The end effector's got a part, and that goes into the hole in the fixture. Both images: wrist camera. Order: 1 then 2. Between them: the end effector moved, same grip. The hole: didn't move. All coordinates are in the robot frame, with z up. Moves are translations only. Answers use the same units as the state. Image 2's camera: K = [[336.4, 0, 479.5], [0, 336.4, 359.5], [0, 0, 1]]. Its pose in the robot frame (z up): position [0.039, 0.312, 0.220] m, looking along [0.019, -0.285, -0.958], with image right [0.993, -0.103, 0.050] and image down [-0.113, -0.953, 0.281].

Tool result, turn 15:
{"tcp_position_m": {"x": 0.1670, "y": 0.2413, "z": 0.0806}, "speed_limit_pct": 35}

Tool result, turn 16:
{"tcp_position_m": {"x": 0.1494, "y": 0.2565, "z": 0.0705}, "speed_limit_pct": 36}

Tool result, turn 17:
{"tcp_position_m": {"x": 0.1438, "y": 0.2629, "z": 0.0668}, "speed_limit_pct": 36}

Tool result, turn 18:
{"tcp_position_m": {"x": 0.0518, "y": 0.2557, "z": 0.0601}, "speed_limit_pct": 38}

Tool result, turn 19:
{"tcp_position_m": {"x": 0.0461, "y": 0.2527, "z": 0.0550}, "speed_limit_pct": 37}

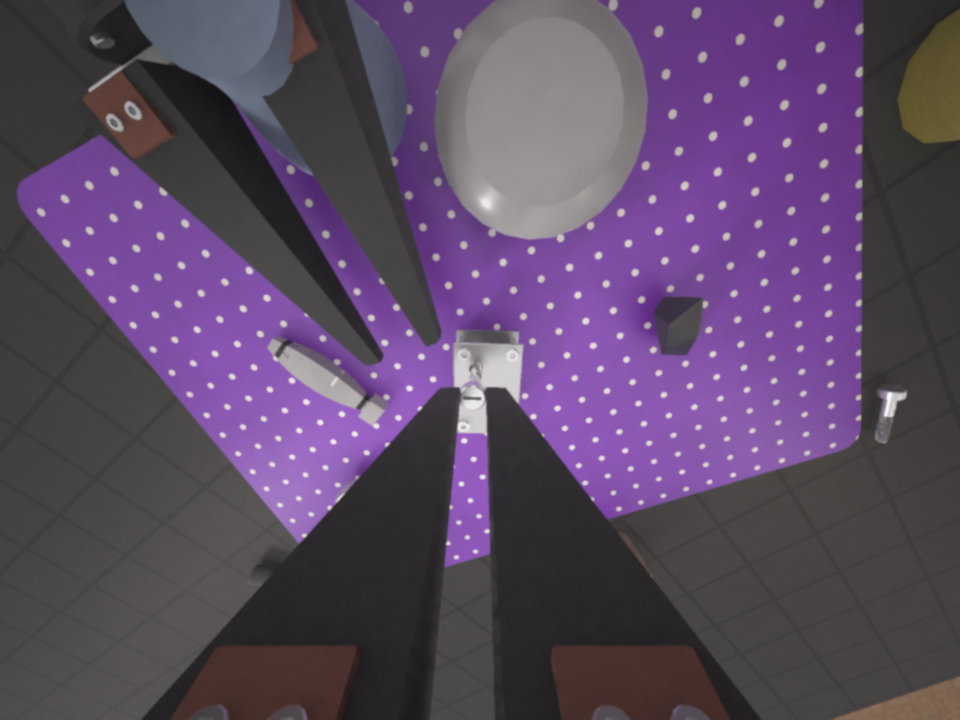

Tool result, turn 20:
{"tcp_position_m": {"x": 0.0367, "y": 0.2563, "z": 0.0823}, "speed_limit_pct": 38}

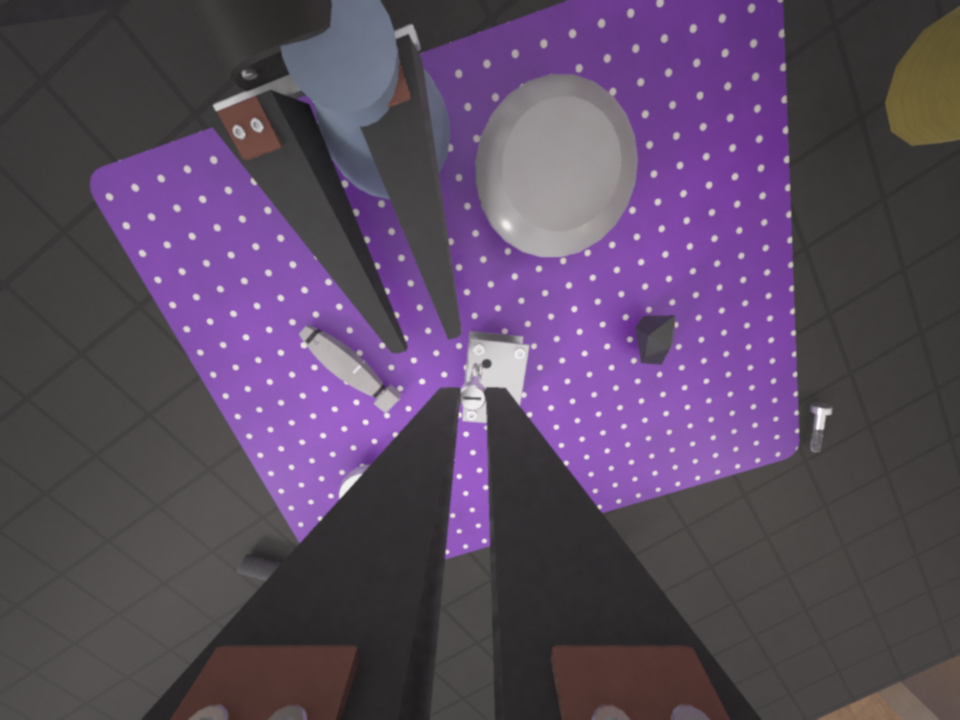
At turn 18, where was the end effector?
{"x": 0.0518, "y": 0.2557, "z": 0.0601}
